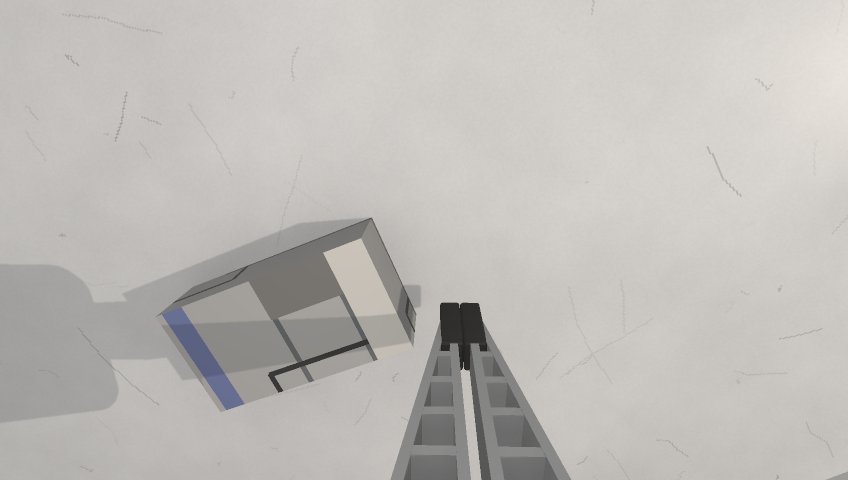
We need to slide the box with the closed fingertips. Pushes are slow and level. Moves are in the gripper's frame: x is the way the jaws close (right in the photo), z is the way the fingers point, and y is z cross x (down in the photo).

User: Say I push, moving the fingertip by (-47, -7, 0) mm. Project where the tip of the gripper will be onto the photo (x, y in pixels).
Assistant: (311, 293)

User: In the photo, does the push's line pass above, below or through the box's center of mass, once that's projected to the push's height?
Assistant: Above it

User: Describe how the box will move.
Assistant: It slides, and turns counterclockwise by about 15° (seen from above).
